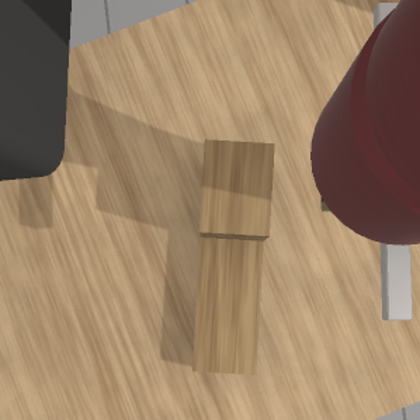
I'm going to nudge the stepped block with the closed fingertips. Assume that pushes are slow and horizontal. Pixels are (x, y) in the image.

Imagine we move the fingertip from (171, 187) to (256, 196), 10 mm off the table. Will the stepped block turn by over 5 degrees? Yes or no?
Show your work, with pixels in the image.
In the image, it goes mostly right.
The center of mass is at (232, 233).
The push's line passes above the center of mass.
Pushing right, above the center of mass, turns it clockwise.
Answer: Yes
